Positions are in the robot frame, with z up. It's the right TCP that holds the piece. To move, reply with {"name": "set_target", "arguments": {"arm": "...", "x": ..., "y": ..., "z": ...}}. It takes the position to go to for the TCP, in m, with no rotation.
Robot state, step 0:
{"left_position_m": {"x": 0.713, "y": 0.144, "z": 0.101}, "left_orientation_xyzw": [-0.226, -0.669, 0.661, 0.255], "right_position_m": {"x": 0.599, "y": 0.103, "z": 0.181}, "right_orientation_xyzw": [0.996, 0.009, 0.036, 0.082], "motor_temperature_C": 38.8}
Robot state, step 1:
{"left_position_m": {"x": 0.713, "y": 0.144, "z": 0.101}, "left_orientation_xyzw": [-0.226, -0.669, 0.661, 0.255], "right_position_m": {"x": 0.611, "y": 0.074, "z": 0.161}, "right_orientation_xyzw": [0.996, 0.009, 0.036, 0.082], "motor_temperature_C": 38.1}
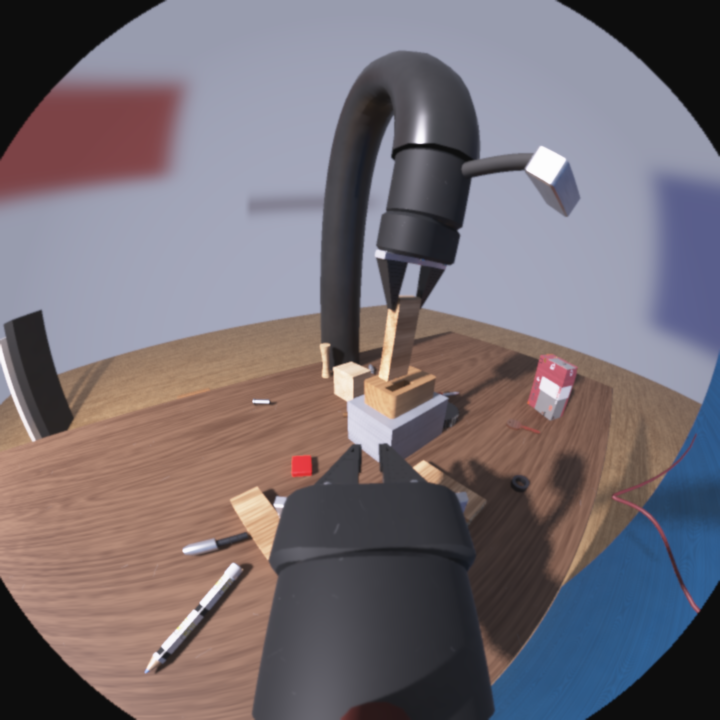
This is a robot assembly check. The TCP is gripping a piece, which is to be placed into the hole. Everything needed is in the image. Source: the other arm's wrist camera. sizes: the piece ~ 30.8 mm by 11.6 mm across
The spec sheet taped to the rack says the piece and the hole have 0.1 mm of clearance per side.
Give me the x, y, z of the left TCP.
{"x": 0.713, "y": 0.144, "z": 0.101}
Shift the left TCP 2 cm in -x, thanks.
{"name": "set_target", "arguments": {"arm": "left", "x": 0.693, "y": 0.144, "z": 0.101}}
